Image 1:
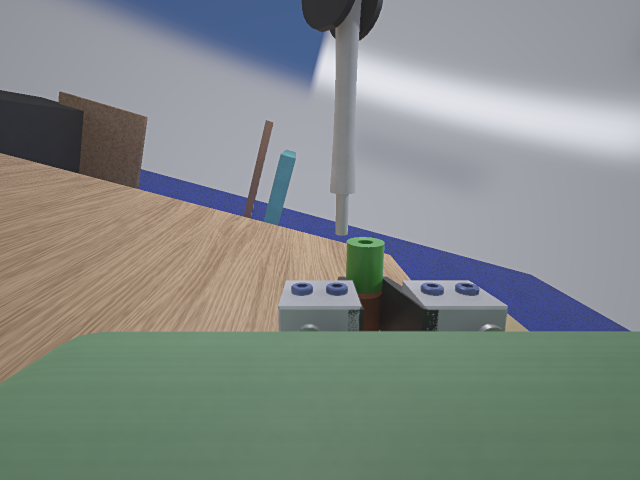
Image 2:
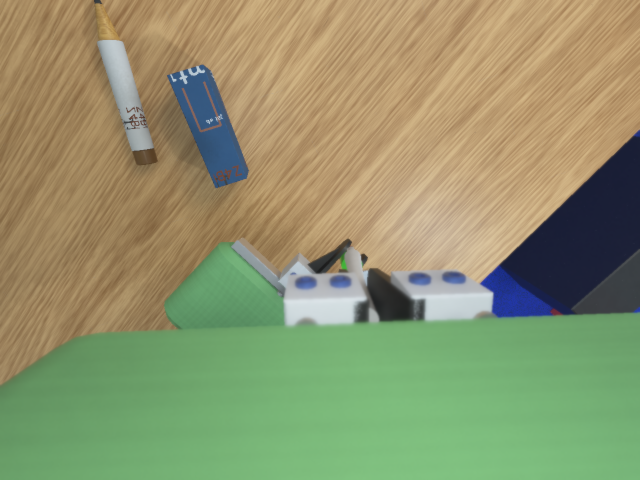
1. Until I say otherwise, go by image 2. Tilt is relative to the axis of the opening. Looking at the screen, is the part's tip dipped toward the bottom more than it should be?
No
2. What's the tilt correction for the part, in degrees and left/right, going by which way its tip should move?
2° left
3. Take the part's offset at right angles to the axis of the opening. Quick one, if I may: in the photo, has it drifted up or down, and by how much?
Up, 10 mm
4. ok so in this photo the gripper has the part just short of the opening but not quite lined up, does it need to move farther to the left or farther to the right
farther to the right
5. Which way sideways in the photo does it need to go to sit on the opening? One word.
right
